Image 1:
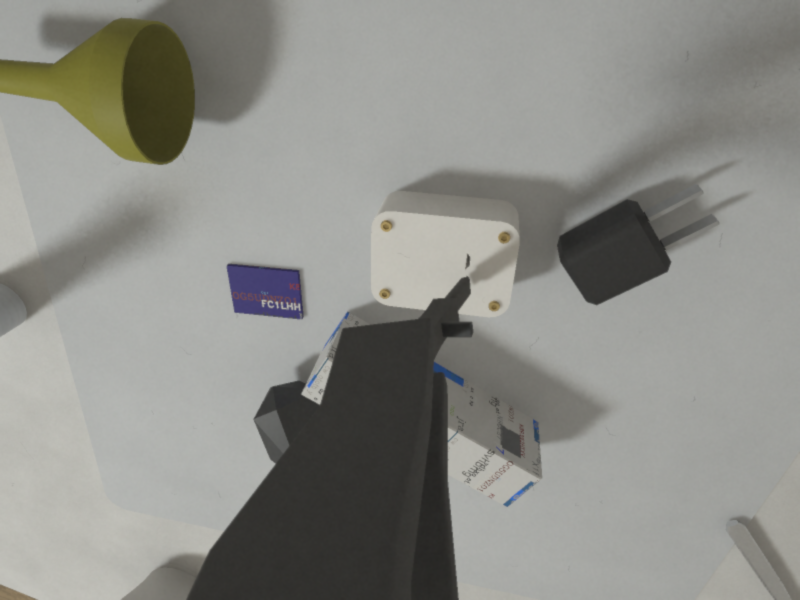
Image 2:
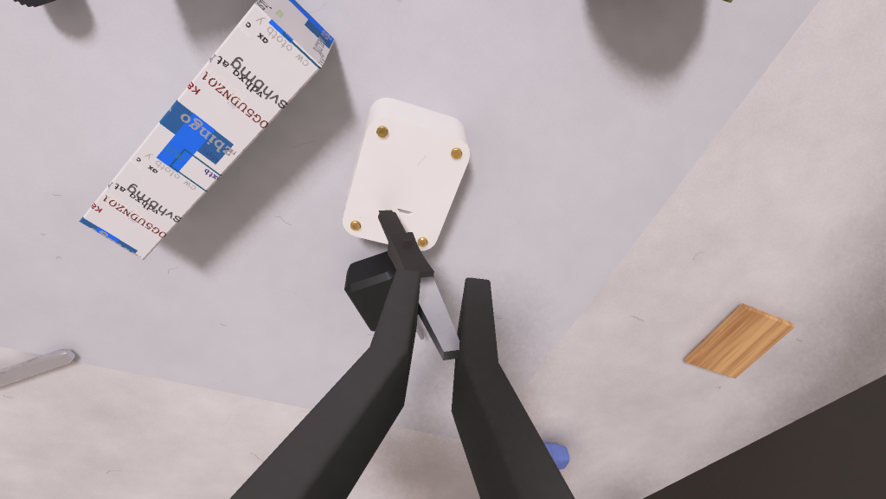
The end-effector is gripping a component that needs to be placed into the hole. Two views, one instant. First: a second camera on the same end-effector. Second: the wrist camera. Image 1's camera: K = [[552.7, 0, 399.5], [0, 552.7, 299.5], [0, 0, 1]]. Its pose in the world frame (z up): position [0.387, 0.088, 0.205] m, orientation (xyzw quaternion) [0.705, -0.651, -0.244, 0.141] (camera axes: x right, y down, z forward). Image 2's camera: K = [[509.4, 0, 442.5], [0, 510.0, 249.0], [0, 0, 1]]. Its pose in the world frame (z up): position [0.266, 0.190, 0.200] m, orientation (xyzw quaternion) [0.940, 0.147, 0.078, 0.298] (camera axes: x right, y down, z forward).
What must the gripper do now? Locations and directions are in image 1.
Tilt the component's tail end 12° right and 9° away from the camera, pivoting on its leading end. Roll it 14° clockwise, as seen from its tail end. Move the component 1.1 mm left and 7.6 mm toward the camera. Then push it straight in.
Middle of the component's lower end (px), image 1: [469, 282]
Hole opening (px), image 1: [468, 261]
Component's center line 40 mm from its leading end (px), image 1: [436, 323]
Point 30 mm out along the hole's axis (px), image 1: [462, 305]
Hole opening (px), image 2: [404, 212]
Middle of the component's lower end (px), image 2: [385, 211]
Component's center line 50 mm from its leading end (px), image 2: [414, 272]
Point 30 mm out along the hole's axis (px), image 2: [404, 257]
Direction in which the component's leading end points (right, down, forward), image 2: [-0.28, -0.44, 0.86]
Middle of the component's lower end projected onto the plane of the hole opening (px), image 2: [385, 209]
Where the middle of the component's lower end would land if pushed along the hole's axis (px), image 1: [469, 280]

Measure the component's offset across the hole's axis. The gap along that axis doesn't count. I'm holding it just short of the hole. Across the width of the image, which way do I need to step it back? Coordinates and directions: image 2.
To the right.

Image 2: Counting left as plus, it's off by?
7.7 mm
